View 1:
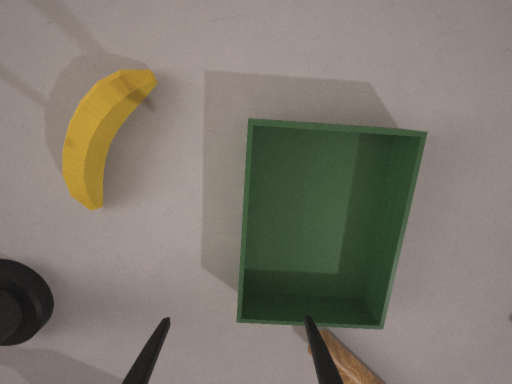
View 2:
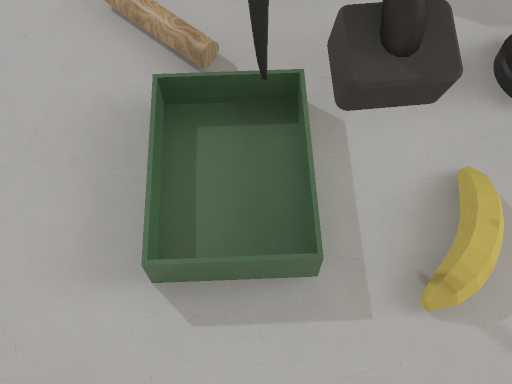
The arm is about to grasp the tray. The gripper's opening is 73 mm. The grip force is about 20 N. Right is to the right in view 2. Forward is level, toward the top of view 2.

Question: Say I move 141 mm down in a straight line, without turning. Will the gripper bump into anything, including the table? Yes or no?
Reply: Yes
